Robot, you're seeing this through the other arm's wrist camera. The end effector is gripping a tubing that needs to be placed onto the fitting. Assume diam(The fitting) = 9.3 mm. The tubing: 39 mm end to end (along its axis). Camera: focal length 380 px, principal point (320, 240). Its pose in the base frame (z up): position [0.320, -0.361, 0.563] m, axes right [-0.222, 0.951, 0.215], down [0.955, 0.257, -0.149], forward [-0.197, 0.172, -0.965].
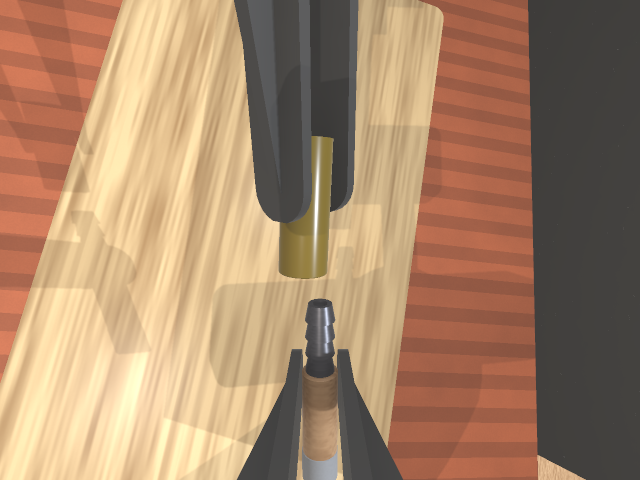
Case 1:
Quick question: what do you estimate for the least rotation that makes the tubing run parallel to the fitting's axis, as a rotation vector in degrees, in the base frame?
[0, 3, 3]

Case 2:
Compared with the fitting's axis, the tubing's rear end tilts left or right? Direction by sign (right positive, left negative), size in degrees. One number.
2

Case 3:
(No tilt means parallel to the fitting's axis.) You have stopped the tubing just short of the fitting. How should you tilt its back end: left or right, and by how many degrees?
Left, 2°

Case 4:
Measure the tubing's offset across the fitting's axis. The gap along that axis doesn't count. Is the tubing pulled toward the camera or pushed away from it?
pushed

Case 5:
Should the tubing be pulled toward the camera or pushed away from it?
pulled

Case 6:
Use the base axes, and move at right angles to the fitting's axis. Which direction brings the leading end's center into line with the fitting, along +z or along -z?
+z

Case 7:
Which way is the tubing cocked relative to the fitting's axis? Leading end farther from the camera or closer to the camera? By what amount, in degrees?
Closer, 3 degrees

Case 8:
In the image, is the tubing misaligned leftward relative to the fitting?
Yes

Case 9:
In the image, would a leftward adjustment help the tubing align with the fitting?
No

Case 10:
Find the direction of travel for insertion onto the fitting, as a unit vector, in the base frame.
[0.88, 0.29, -0.38]

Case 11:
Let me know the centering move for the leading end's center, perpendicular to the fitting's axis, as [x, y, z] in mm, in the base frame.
[-0.7, 4.8, 2.1]
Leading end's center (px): (302, 272)
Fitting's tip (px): (320, 303)
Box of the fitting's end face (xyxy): [308, 298, 332, 308]
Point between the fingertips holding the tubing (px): (306, 215)
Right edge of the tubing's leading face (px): (327, 272)
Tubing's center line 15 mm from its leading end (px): (304, 222)
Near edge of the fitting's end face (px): (320, 308)
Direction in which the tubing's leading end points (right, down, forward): [-0.04, 0.98, 0.19]

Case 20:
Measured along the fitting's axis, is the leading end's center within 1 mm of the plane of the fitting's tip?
No
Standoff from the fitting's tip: 9.5 mm
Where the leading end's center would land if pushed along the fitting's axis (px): (303, 301)
